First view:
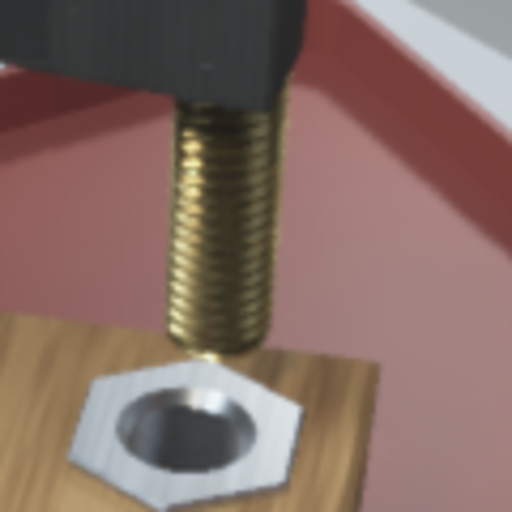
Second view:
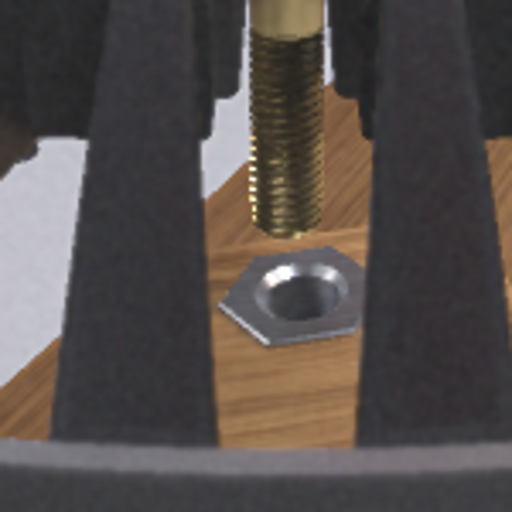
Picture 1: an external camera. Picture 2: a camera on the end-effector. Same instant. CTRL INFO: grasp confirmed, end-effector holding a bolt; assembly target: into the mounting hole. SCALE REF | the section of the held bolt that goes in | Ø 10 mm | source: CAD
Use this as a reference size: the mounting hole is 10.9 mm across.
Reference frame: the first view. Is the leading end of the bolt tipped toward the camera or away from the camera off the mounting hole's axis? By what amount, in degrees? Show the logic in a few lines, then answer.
If it were straight, the bolt would be seen about 55° from end-on
It's seen about 49° from end-on
Its top leans 55 - 49 = 6° toward the camera, so its leading end points away from the camera
Answer: Away, 6°
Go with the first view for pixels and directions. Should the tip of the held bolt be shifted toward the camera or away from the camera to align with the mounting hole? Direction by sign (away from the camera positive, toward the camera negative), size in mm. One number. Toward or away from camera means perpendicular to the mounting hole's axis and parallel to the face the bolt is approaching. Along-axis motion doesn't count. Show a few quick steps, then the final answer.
The first view: leading end at [217, 329], mounting hole at [186, 429]
The second view: leading end at [286, 221], mounting hole at [301, 291]
Let g be the gap along the axis, d the offset away from the first view's camera, and s the offset to the right in the first view
s ≈ 2.1 mm
In the first view it looks 9.2 mm out along the axis: 0.8 g + 0.6 d = 9.2
In the second view it looks -0.9 mm across the axis (right is positive): -0.98 d - 0.18 s = -0.9
Solving: g = 11.1 mm, d = 0.5 mm
Answer: -0.5
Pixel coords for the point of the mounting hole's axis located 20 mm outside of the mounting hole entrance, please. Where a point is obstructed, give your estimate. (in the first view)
[200, 249]
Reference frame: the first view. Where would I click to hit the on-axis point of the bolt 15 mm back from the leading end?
[225, 196]
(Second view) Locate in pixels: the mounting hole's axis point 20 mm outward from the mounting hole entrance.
[288, 175]
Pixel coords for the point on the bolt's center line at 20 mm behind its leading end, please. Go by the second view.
[286, 96]
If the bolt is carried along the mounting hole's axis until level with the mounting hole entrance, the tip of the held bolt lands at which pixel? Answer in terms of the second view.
[294, 283]
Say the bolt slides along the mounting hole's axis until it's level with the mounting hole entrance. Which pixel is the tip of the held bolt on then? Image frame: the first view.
[209, 427]
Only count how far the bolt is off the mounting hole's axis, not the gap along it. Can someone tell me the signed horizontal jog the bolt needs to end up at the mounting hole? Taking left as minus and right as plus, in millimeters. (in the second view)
+0.9 mm
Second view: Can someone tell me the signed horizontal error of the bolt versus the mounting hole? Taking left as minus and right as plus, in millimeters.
-0.9 mm
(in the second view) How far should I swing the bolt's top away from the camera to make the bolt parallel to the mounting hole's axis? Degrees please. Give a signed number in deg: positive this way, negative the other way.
0
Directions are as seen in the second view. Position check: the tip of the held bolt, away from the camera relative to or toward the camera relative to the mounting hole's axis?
Away
